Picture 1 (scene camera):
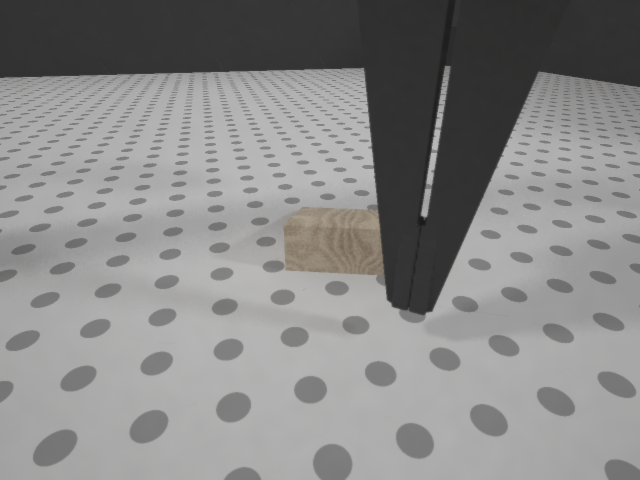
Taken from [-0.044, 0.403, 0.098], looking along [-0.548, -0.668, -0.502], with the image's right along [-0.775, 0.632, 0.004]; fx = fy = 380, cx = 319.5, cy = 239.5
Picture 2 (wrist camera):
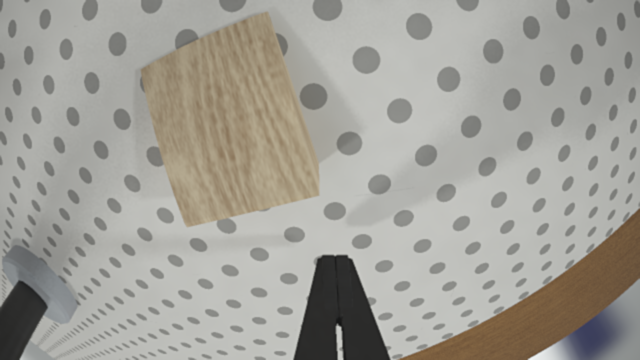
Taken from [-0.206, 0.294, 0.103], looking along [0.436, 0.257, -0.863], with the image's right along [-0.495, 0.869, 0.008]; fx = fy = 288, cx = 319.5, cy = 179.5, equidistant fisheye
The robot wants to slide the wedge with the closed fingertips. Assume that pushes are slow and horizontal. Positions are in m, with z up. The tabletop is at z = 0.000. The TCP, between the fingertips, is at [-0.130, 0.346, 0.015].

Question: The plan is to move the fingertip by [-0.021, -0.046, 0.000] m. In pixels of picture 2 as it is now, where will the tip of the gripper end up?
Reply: [253, 176]

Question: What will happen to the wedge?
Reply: It slides along with almost no turn.
